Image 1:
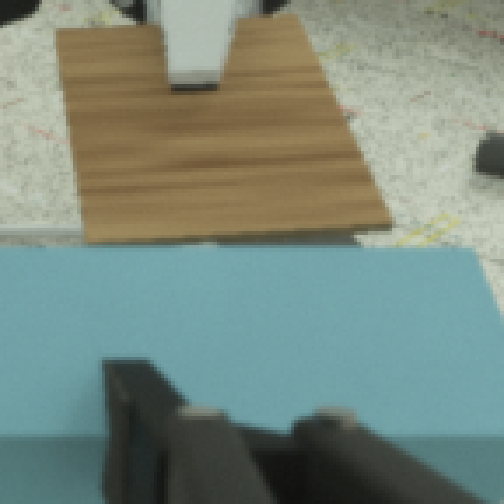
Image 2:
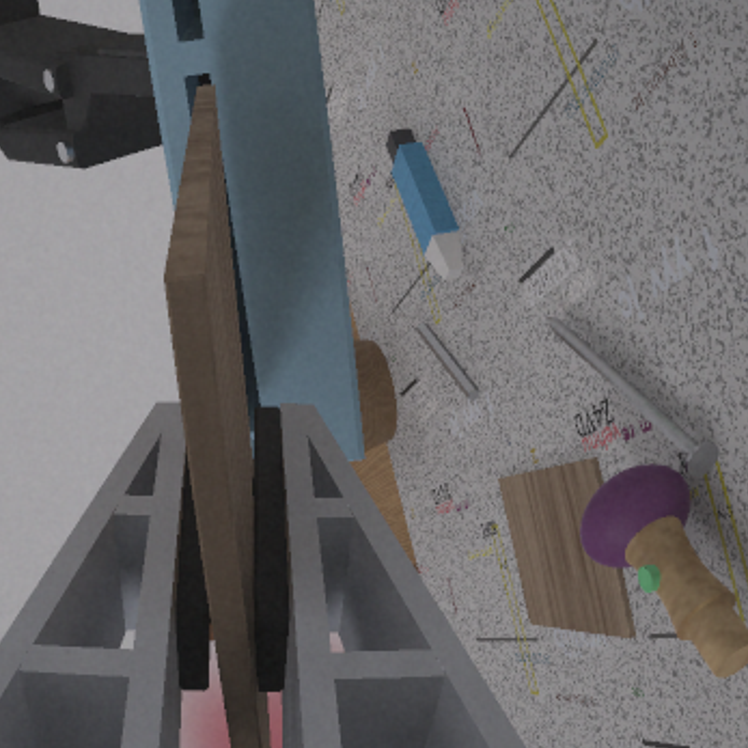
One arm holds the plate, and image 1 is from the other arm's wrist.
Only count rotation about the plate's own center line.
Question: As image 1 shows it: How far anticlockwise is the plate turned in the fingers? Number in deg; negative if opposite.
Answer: -6
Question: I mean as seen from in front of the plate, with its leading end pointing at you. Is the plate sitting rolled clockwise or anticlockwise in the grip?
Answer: clockwise
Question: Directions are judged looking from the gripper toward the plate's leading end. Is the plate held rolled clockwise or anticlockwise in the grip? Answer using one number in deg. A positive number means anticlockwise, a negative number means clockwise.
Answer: 6
